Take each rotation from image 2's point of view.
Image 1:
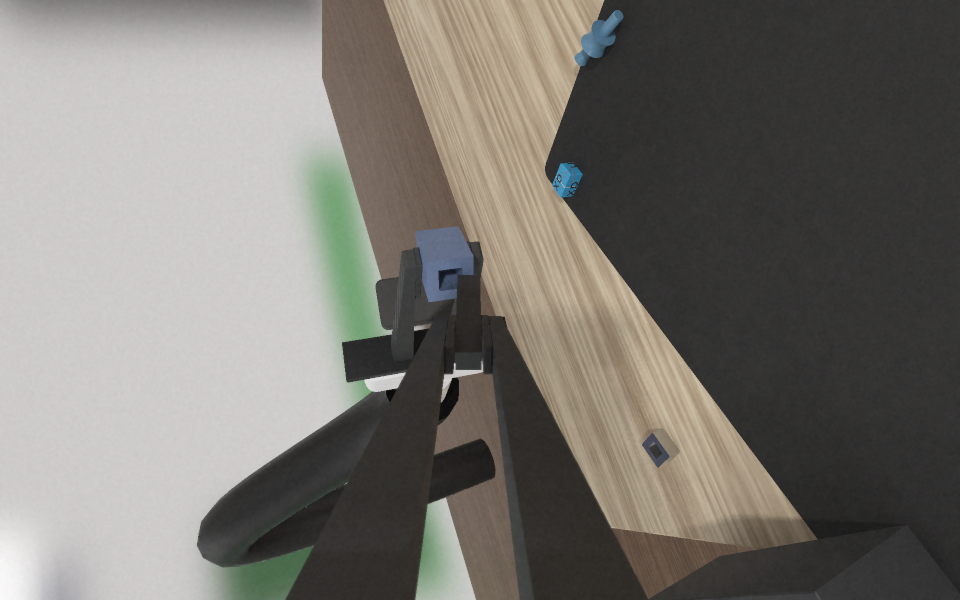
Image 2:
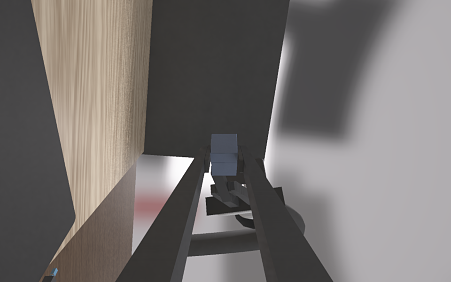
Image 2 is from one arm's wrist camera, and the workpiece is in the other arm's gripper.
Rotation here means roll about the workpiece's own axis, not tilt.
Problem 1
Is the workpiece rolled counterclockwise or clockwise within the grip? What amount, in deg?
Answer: 0°
